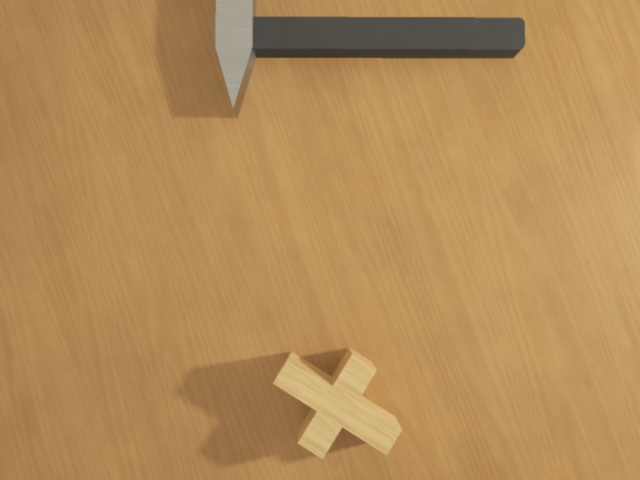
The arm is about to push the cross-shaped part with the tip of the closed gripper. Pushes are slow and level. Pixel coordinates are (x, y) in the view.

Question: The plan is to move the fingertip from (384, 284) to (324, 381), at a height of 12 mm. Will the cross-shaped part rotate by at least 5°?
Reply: Yes.
